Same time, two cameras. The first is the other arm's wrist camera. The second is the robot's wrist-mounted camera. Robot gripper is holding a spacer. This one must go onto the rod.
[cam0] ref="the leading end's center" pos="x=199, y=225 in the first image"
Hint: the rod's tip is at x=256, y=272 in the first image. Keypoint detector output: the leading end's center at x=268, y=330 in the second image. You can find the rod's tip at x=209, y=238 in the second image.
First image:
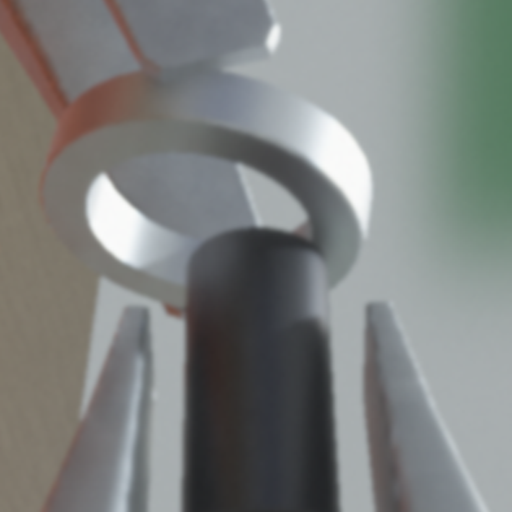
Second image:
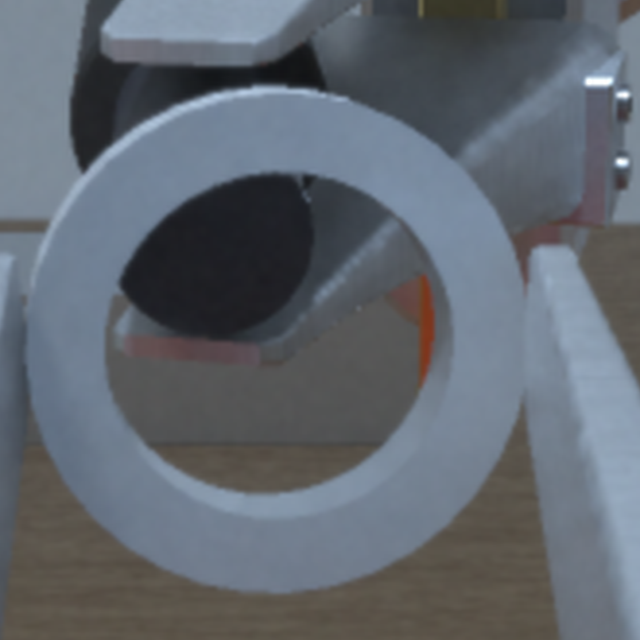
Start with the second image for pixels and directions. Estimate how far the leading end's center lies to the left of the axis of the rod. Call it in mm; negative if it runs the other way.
-3.1

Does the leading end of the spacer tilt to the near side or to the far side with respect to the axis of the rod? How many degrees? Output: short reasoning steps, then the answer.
Leading end at x=268, y=330
10 mm back along its center line: x=289, y=359
If it were straight, that would be at x=277, y=387
The difference has a component of 24.9 px to the near side
At about 15.68 px/mm, that's 24.9 / 15.68 = 1.6 mm
Its rear end leans asin(1.6 / 10) = 9° that way, so its leading end points to the far side
=> 9° to the far side

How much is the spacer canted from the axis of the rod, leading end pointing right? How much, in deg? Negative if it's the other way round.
-5

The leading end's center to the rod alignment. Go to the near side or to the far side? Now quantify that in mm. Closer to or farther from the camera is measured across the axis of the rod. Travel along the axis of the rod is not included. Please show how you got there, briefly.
The second image: leading end at x=268, y=330, rod at x=209, y=238
The first image: leading end at x=199, y=225, rod at x=256, y=272
Let g be the gap along the axis, d the offset away from the second image's camera, and s the offset to the right in the second image
s ≈ 3.1 mm
In the second image it looks 6.2 mm out along the axis: 0.3 g + 0.95 d - 0.04 s = 6.2
In the first image it looks 4.5 mm out along the axis: 0.78 g + 0.06 d + 0.62 s = 4.5
Solving: g = 2.9 mm, d = 5.8 mm
=> 5.8 mm to the near side
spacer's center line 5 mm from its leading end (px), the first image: x=208, y=184
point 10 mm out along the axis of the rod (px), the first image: x=255, y=194
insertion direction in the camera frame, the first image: [-0.01, 0.79, -0.62]
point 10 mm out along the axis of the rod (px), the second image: x=213, y=288
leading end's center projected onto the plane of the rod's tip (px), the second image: x=266, y=314
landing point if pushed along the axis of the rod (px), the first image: x=198, y=249

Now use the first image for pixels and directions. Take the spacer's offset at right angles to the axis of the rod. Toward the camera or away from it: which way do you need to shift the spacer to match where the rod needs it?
Away

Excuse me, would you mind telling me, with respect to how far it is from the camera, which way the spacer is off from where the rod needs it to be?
Too near the camera
